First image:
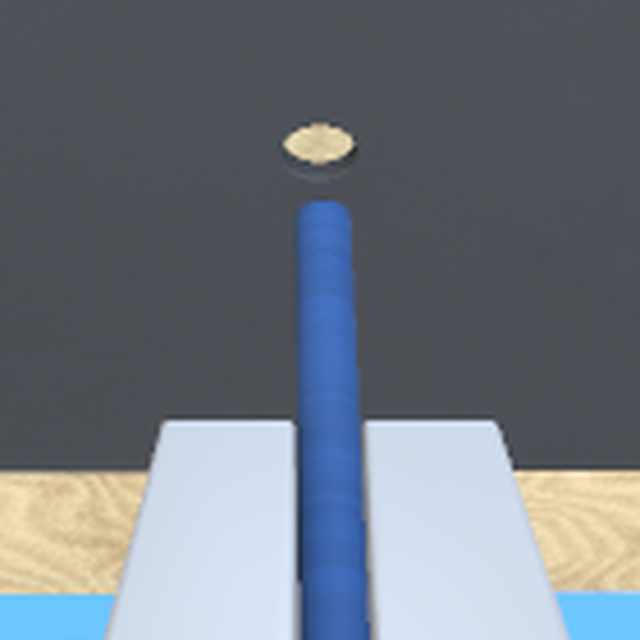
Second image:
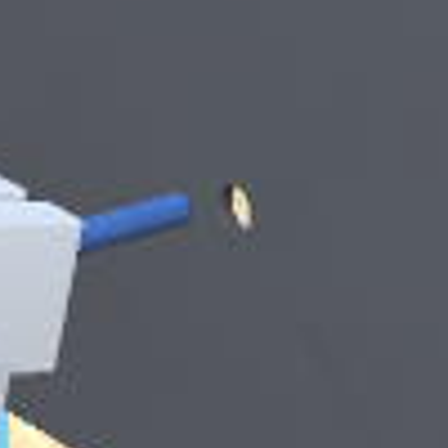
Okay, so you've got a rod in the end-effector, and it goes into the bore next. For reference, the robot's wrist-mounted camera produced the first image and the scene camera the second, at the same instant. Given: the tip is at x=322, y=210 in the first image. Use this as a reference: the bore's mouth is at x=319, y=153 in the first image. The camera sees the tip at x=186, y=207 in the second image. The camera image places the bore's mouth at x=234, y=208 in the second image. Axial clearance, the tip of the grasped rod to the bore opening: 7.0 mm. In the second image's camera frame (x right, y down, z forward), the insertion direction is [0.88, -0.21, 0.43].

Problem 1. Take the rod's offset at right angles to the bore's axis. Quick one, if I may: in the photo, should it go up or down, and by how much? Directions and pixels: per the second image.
Down, 1.4 mm
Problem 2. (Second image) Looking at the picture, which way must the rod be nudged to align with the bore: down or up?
Down
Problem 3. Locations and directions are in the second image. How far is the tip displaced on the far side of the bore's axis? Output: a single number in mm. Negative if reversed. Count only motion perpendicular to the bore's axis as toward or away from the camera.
-0.7
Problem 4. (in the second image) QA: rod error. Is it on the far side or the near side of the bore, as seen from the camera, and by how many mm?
Near side, 0.7 mm
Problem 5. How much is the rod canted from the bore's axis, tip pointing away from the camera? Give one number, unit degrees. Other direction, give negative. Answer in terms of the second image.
-1.4
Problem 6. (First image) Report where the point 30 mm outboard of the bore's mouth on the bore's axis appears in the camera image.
x=331, y=521
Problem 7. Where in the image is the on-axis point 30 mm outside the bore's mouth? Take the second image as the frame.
x=21, y=259
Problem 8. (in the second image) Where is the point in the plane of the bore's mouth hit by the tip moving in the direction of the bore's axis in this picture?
x=234, y=196
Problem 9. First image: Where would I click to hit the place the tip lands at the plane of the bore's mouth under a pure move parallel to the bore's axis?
x=319, y=139
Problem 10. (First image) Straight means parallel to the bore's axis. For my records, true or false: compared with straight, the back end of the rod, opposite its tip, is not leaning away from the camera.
False
